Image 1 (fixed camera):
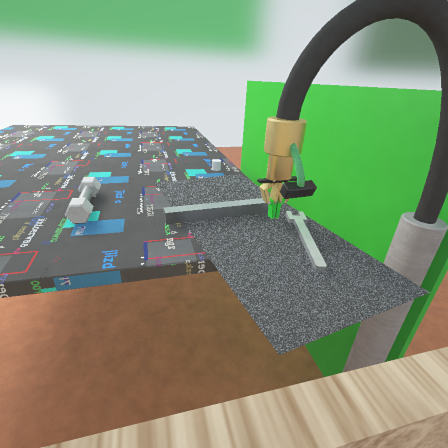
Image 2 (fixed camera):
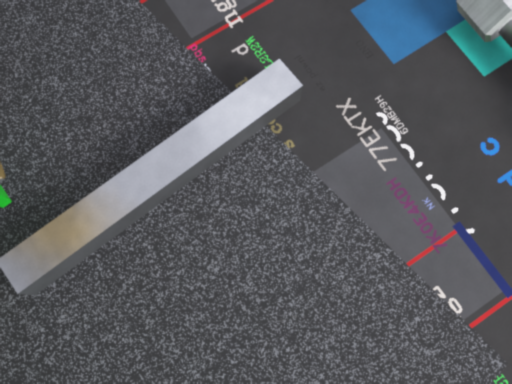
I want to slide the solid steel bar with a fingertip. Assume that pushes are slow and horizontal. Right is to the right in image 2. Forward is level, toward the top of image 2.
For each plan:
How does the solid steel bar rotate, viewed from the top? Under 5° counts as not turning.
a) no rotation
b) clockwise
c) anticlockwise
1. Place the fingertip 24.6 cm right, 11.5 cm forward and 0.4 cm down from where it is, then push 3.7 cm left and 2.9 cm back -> a
